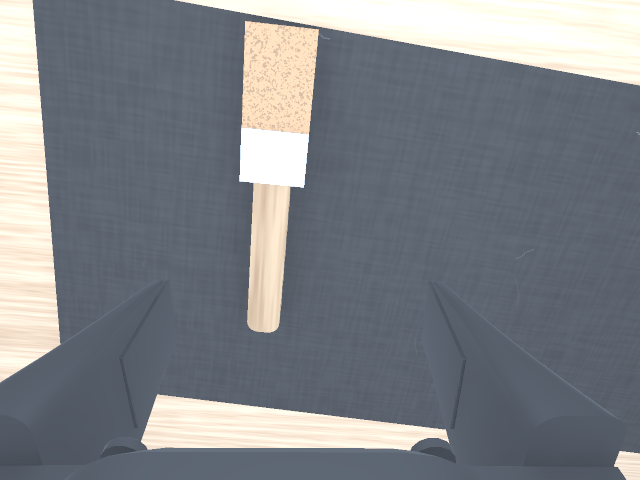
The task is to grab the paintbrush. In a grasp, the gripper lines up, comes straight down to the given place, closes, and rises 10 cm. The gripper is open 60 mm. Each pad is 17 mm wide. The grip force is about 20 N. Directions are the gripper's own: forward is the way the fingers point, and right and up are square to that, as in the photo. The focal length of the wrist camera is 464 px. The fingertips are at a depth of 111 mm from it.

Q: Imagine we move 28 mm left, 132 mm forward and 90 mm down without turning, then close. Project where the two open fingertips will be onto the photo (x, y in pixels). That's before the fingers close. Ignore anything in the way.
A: [209, 315] and [313, 316]

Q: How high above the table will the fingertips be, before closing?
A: 5 mm

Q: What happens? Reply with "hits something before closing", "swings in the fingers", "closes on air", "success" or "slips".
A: success
